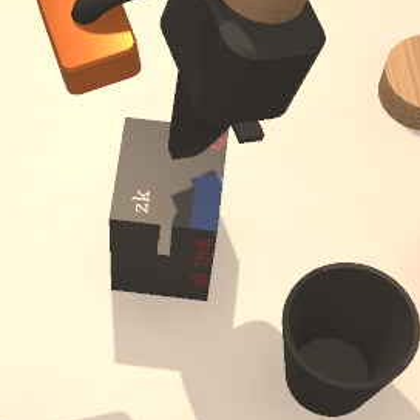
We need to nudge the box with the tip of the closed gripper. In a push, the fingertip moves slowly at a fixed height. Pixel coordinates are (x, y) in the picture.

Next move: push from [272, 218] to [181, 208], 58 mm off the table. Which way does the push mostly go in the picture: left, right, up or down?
left

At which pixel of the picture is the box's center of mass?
[167, 212]

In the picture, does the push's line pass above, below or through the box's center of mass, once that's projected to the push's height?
Through it

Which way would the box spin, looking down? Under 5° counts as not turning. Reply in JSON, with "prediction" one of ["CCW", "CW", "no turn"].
{"prediction": "no turn"}
